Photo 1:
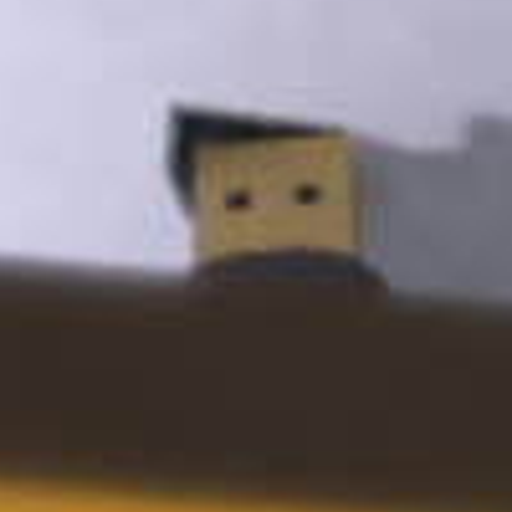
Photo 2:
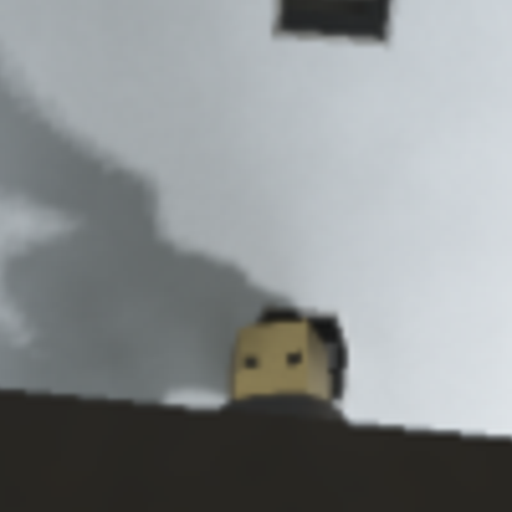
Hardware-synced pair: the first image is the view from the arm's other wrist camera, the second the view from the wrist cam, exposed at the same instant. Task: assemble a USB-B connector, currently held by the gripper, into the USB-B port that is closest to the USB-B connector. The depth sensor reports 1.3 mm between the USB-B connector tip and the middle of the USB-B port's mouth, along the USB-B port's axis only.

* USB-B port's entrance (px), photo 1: (251, 172)
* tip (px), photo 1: (281, 196)
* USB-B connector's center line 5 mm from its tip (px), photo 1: (280, 250)
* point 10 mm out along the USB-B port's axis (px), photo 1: (228, 312)
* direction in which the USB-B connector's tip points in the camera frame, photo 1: [0.00, -0.64, 0.77]
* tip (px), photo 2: (278, 360)
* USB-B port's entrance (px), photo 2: (298, 357)
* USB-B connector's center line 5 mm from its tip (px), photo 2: (278, 394)
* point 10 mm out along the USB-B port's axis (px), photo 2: (310, 400)
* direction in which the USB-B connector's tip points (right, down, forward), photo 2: [0.00, -0.64, 0.77]
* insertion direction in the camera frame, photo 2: [-0.10, -0.45, 0.89]
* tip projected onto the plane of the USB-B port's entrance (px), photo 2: (277, 354)
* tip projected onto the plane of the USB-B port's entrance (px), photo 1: (284, 178)
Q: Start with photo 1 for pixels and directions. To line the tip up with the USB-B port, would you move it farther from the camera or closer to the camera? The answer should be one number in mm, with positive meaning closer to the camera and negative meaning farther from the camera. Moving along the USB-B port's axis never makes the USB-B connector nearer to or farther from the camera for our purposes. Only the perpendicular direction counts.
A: 0.1
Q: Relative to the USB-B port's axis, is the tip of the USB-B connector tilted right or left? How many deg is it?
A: 4 degrees left
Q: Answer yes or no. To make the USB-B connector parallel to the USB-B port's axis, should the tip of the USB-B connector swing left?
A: no
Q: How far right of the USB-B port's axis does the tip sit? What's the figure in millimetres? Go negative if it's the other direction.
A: 1.8
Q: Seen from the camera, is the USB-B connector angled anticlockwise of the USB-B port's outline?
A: Yes
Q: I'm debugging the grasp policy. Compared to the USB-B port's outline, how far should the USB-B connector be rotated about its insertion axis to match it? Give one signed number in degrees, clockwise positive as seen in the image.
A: 12°
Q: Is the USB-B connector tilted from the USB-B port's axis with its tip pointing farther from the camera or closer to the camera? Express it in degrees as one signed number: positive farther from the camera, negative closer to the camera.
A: 14
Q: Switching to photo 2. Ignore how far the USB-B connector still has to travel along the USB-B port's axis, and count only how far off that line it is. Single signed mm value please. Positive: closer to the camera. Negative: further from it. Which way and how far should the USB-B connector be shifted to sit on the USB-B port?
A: -0.7
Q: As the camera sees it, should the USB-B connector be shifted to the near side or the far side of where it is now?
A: the far side
